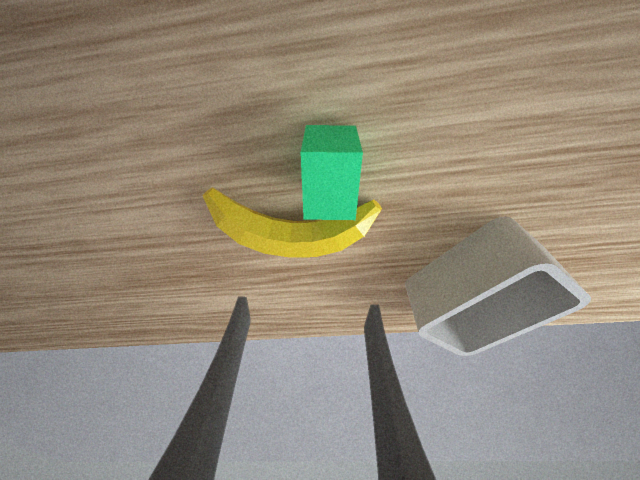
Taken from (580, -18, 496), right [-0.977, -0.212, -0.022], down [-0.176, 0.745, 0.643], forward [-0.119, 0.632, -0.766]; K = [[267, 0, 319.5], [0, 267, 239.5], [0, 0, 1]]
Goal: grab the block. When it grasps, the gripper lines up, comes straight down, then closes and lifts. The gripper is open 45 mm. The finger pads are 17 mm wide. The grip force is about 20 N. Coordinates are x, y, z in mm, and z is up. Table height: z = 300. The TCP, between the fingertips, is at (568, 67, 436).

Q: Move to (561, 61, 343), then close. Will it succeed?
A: Yes.

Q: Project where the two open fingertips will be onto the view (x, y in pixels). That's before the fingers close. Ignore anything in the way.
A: (293, 180) and (364, 185)

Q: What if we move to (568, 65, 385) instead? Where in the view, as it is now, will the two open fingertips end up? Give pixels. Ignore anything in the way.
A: (271, 223) and (357, 228)

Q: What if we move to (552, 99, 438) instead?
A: (278, 356) and (377, 362)
